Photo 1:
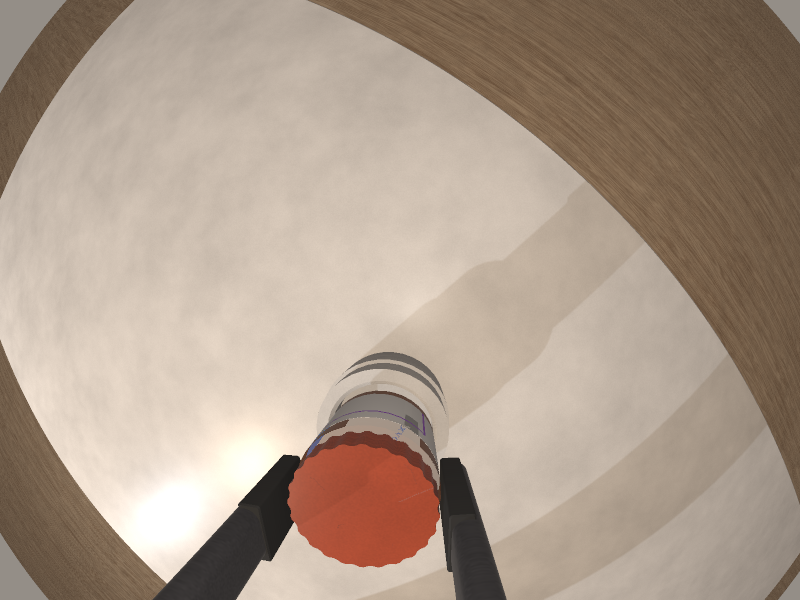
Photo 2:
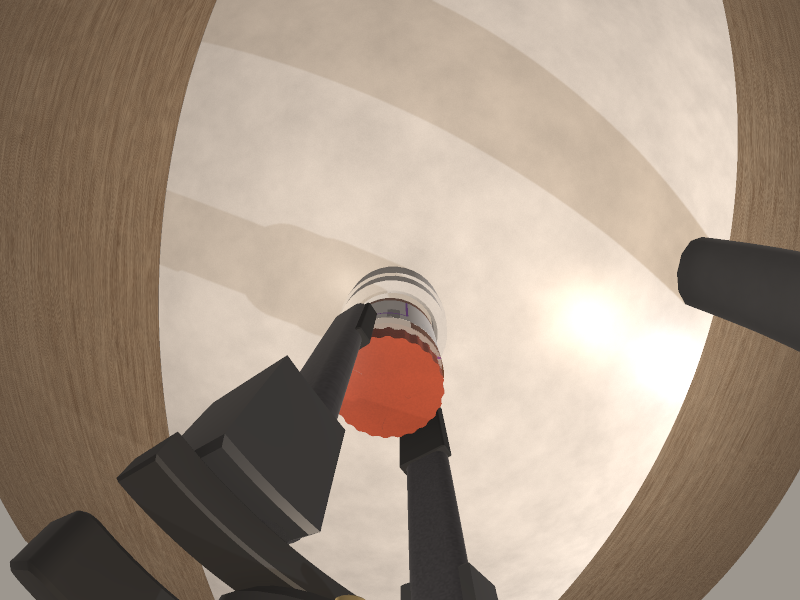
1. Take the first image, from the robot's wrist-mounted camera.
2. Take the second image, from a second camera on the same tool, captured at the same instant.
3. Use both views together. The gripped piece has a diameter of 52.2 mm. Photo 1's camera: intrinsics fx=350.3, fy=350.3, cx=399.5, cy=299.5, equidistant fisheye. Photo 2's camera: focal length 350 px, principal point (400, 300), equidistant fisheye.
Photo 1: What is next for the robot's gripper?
It's lined up and straight, so guide it straight in.
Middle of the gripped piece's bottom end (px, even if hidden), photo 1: (381, 439)
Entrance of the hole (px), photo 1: (381, 433)
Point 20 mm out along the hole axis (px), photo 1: (377, 448)
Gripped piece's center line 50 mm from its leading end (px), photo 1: (368, 486)
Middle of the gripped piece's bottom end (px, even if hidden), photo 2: (391, 339)
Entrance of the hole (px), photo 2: (392, 335)
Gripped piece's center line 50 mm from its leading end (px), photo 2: (387, 373)
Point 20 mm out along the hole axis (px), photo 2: (391, 346)
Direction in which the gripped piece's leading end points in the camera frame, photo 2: [0.00, -0.22, 0.98]
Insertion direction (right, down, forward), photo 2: [0.00, -0.22, 0.98]
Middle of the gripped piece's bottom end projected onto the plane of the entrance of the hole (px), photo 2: (391, 334)
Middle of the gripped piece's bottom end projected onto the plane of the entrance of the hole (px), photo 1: (382, 433)

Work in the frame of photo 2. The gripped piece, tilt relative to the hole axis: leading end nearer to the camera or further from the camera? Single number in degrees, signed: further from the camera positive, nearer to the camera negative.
0
